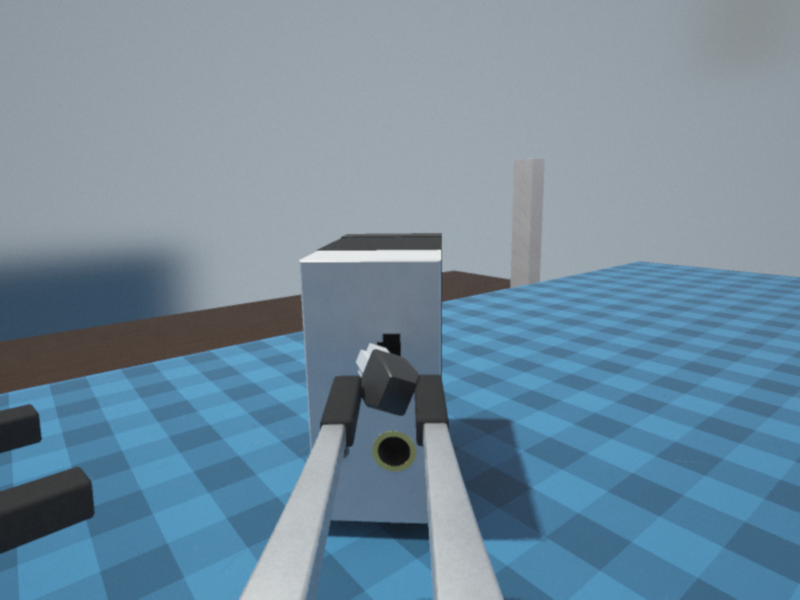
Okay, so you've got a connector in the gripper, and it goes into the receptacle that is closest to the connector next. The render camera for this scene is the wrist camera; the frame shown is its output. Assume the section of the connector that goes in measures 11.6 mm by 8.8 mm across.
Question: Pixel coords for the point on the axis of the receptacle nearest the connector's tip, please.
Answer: (389, 355)
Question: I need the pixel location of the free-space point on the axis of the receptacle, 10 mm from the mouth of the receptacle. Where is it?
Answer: (389, 357)
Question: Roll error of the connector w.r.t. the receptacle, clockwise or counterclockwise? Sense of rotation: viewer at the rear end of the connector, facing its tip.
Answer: clockwise
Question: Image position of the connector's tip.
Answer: (371, 359)
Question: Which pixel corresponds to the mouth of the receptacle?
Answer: (391, 348)
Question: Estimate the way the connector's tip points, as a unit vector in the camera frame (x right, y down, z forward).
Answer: [-0.28, -0.19, 0.94]
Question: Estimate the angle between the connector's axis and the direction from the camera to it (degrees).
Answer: 23
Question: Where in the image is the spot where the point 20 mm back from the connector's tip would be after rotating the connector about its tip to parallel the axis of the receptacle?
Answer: (363, 380)
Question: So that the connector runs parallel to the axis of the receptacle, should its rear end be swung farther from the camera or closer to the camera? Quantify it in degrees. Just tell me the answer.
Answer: 7° farther
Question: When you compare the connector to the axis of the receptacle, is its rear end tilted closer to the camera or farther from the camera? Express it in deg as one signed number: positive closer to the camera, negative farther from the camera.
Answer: 7
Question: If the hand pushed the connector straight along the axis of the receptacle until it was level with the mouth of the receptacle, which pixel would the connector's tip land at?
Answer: (374, 352)
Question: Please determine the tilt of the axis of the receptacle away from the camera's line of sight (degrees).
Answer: 19
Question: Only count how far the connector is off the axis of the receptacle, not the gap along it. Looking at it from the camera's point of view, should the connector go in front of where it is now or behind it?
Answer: front
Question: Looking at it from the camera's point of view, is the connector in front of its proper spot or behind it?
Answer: behind
